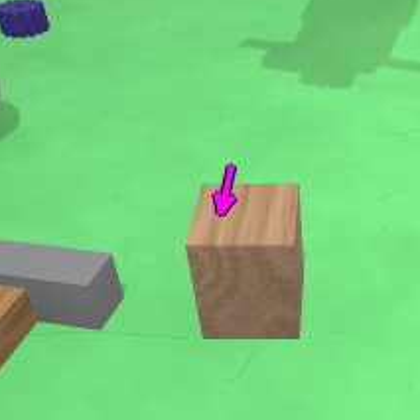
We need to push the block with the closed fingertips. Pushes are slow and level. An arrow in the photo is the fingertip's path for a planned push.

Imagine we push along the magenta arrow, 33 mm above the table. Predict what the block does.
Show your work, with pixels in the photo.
The push goes from (231, 167) to (221, 211).
In the photo, it goes mostly down.
The center of mass is at (250, 261). Projected to the push's height, it's at (247, 235).
The push's line passes left of the center of mass.
Pushing down, left of the center of mass, turns it counterclockwise.
Answer: It slides, and turns counterclockwise by about 5° (seen from above).
